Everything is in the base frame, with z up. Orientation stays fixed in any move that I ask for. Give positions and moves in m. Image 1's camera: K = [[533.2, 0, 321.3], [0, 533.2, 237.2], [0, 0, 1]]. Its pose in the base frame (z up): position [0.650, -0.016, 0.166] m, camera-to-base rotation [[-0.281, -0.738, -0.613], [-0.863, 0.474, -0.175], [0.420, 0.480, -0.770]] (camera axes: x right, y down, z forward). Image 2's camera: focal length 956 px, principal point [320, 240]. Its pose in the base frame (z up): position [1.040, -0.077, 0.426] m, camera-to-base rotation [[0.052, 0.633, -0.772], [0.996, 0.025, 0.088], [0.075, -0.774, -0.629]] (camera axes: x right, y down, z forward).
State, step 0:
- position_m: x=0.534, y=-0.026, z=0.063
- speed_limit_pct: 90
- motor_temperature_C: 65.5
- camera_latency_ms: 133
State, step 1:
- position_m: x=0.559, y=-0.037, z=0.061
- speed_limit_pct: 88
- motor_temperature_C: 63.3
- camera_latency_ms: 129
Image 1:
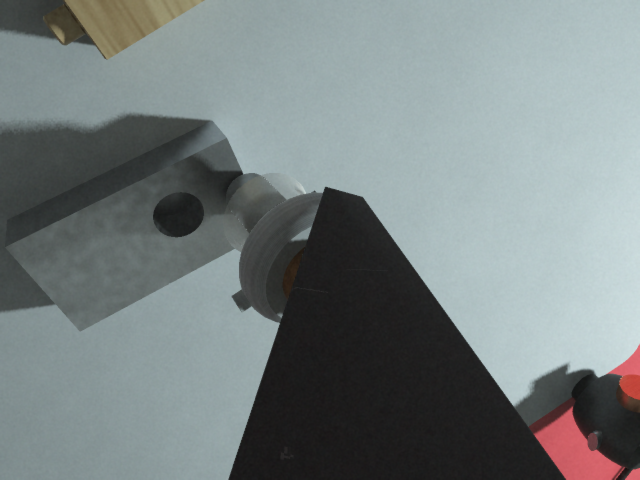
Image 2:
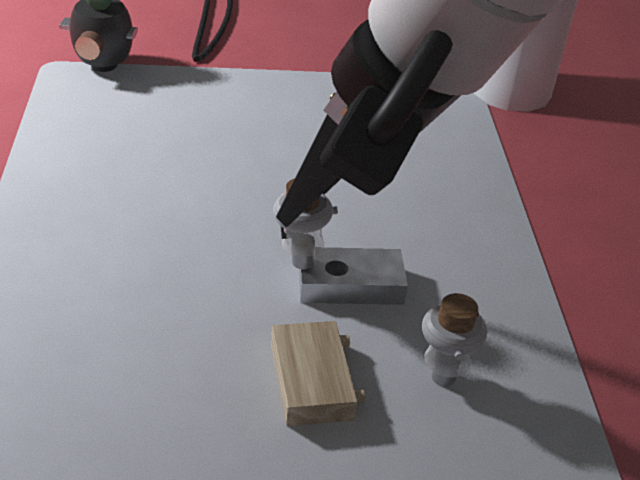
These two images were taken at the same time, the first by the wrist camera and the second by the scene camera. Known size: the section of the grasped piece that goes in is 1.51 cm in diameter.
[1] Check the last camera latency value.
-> 129 ms

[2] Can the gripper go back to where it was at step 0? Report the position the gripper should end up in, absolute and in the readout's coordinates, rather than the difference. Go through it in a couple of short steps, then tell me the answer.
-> Now at x=0.559, y=-0.037, z=0.061
Move by x=-0.025, y=0.011, z=0.002
x: 0.559 - 0.025 = 0.534
y: -0.037 + 0.011 = -0.026
z: 0.061 + 0.002 = 0.063
=> x=0.534, y=-0.026, z=0.063

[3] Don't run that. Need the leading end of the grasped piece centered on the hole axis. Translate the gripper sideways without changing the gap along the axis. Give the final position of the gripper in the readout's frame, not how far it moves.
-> x=0.563, y=-0.015, z=0.061
